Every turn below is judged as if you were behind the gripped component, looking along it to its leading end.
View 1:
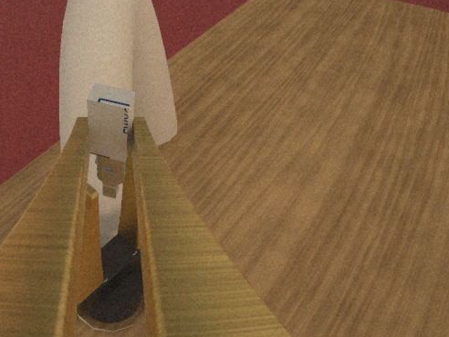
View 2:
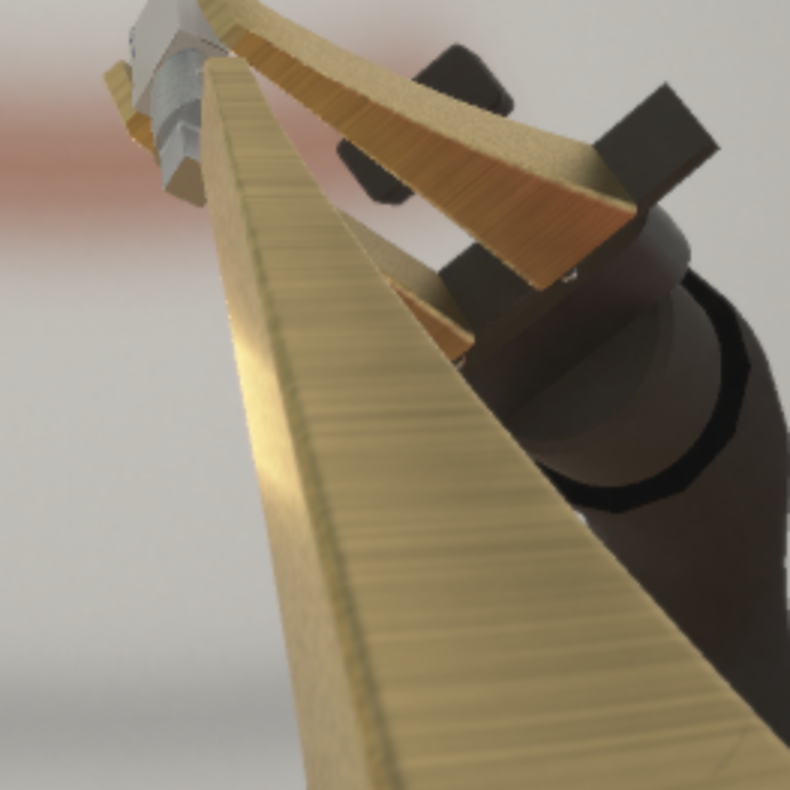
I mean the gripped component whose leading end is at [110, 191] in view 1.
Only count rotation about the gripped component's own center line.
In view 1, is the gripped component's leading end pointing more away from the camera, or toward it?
away
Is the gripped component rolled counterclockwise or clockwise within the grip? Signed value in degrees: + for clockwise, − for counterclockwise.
17
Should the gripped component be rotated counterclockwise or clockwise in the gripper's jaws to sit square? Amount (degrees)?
counterclockwise, 17°
